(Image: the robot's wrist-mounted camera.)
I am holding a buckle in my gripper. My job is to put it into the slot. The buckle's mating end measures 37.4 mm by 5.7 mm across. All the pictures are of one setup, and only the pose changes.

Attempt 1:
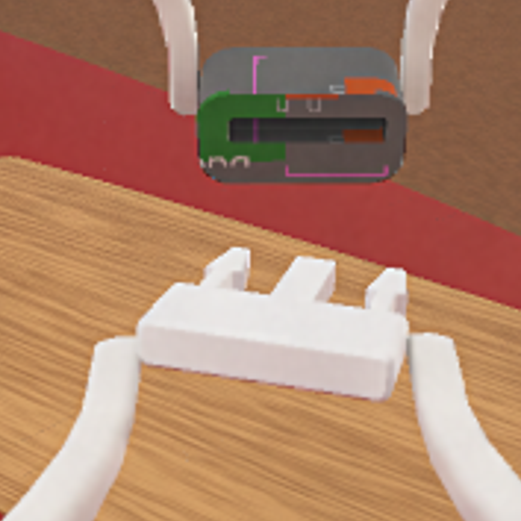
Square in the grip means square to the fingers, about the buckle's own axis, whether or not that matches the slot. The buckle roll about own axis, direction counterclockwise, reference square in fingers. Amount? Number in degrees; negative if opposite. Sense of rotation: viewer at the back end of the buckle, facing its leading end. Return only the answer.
-4
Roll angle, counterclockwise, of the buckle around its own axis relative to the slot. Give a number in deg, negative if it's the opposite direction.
-1
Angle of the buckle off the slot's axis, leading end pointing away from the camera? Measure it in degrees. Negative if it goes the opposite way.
18
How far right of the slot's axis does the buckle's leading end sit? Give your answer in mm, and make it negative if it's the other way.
-0.1
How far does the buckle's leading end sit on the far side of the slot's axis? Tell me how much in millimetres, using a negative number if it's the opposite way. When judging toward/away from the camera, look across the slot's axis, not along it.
-7.2
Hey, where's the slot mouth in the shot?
[308, 130]
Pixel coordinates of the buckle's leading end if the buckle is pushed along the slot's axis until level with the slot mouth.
[305, 104]

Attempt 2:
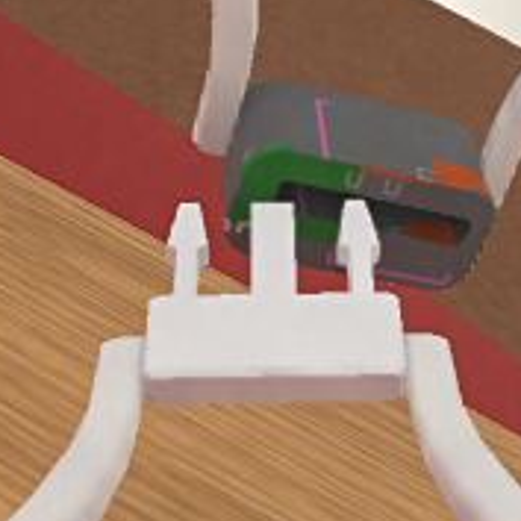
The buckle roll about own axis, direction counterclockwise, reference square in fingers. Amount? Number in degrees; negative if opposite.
0
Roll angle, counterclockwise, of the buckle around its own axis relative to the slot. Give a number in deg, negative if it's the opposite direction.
16
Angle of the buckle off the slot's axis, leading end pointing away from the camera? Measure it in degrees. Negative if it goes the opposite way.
-6
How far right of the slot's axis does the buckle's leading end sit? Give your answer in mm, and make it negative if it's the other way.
-18.7
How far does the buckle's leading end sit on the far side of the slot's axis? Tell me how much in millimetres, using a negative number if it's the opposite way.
-7.9
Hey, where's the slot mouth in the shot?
[373, 214]
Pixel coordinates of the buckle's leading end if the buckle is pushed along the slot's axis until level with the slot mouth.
[270, 195]
